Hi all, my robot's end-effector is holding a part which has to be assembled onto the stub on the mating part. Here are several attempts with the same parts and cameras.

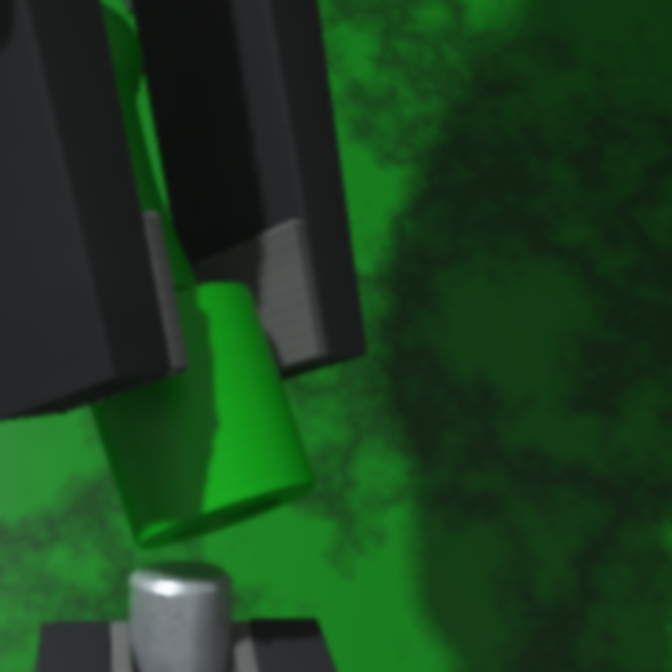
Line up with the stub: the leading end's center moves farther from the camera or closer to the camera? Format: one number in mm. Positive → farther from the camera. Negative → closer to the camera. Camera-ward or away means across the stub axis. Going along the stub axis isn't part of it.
-1

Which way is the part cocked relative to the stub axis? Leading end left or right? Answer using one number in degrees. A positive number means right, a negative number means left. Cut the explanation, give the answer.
20

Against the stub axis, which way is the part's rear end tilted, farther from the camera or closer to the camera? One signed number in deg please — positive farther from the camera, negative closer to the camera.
19
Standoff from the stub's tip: 6 mm

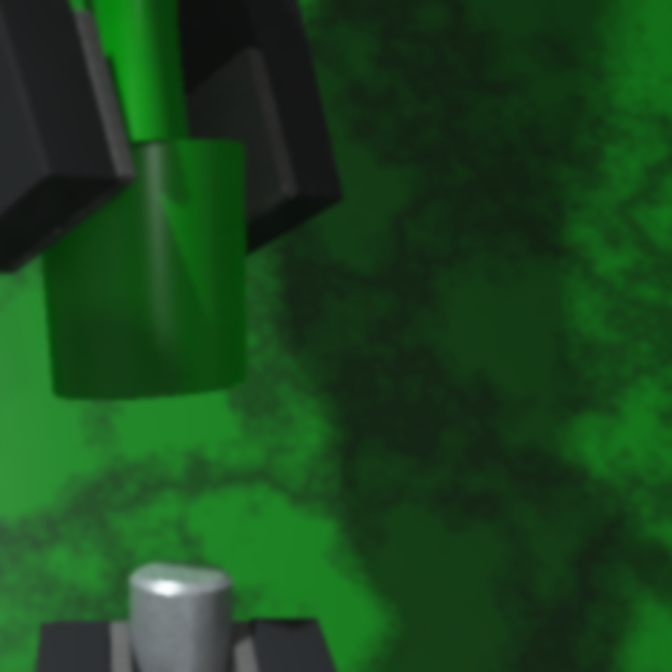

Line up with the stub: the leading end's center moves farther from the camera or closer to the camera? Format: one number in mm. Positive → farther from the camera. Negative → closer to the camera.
-1

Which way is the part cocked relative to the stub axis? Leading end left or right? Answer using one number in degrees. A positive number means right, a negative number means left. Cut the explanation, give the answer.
3

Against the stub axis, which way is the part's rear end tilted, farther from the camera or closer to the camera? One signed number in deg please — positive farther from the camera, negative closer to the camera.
-1
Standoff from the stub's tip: 21 mm

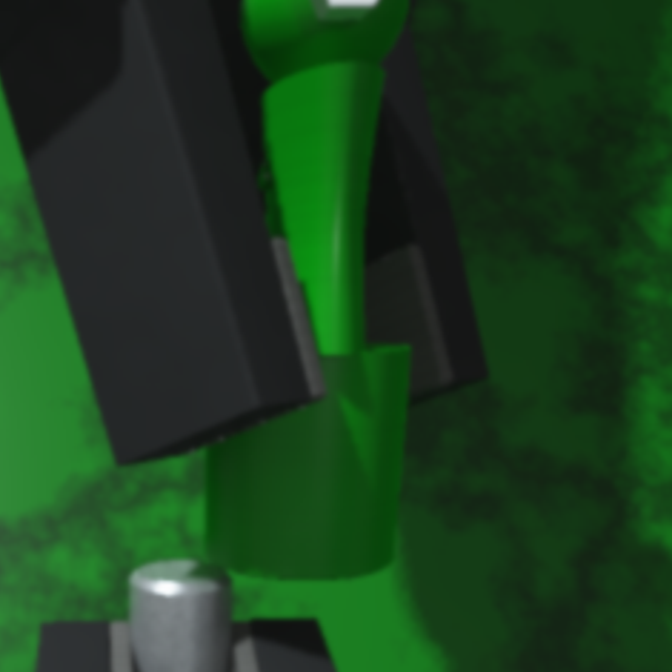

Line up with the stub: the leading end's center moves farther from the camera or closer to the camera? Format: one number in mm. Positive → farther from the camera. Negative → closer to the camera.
-3

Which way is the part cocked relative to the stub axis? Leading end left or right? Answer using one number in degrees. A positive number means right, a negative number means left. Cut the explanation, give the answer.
0

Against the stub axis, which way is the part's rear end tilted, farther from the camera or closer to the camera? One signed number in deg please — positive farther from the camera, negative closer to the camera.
0
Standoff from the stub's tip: 2 mm
